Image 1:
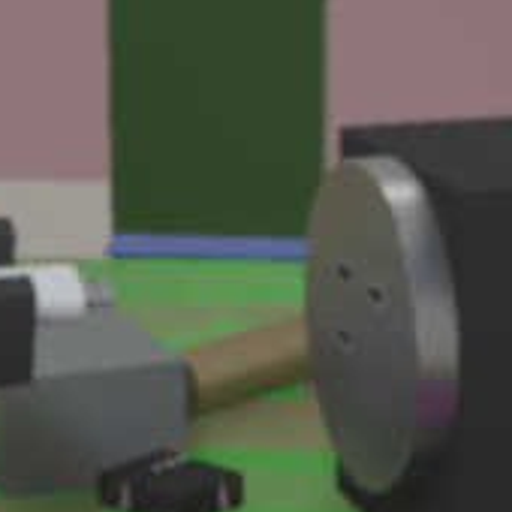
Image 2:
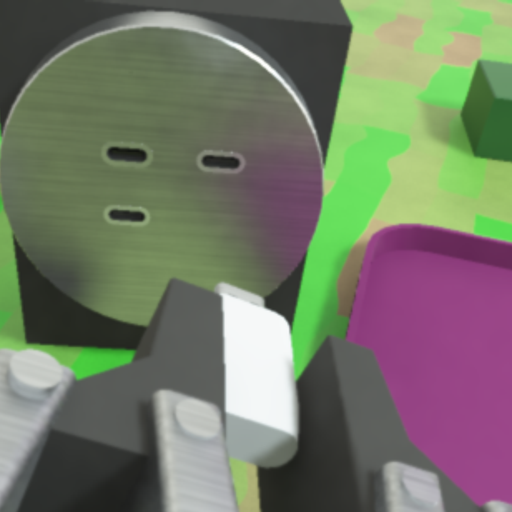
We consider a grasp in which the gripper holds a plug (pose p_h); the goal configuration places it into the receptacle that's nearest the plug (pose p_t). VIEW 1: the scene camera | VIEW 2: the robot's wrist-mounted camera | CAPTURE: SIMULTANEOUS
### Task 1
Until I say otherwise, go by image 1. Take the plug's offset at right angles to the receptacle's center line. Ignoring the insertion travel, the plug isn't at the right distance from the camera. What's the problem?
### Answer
It's too close to the camera.
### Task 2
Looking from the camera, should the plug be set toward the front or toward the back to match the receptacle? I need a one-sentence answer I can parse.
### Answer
It should be set toward the back.
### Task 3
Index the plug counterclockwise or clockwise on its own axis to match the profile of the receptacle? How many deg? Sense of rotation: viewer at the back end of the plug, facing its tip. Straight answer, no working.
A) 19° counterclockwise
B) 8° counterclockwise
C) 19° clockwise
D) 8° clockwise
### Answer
A
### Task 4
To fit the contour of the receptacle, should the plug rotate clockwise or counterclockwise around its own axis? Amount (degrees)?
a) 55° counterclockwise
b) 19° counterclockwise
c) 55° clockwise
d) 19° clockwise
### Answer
b
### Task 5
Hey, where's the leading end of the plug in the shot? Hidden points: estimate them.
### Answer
x=110, y=291
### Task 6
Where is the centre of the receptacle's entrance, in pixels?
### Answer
x=376, y=295
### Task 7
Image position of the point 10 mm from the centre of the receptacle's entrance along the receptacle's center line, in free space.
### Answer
x=332, y=299
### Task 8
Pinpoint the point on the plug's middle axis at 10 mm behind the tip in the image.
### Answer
x=63, y=294
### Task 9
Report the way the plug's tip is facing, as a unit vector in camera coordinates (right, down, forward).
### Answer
[0.97, -0.06, 0.23]
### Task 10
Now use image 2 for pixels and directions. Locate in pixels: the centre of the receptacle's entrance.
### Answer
x=220, y=162
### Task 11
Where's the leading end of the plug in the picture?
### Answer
x=239, y=295
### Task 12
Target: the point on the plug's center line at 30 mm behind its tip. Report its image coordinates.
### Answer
x=244, y=432
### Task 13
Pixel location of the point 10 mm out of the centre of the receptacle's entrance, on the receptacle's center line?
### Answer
x=221, y=183
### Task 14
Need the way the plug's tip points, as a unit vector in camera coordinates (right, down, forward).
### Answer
[0.00, -0.68, 0.74]
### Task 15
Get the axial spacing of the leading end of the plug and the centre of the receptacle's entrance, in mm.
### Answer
58.7 mm
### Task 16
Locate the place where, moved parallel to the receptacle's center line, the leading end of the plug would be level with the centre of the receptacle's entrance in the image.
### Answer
x=229, y=136
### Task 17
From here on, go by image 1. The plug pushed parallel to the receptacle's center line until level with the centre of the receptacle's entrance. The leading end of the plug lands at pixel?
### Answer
x=378, y=270
